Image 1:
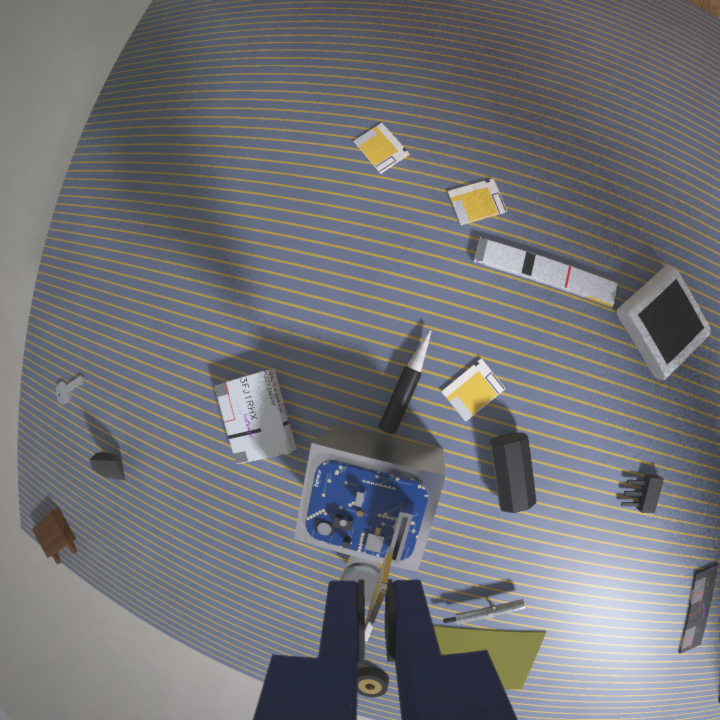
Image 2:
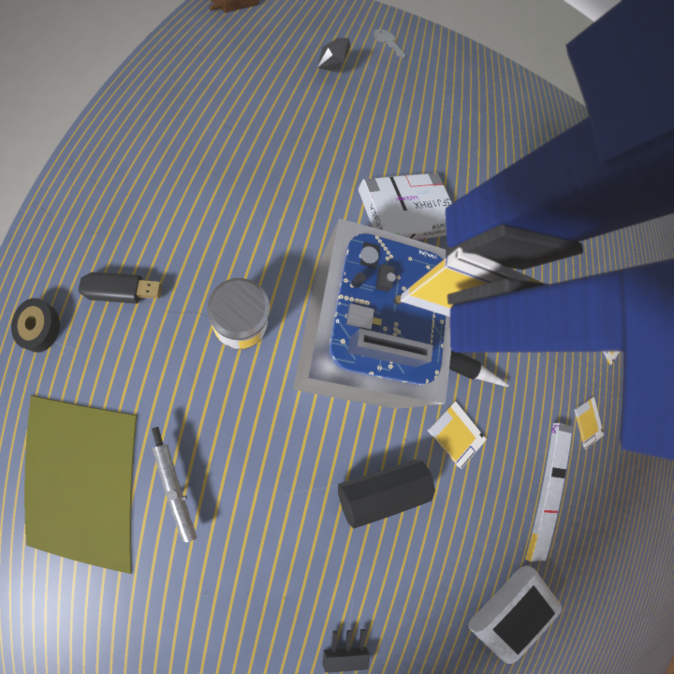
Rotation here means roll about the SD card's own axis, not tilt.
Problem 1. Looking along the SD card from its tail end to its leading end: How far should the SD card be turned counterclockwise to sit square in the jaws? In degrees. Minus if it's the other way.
14

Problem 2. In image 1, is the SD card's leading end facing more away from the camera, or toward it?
Away
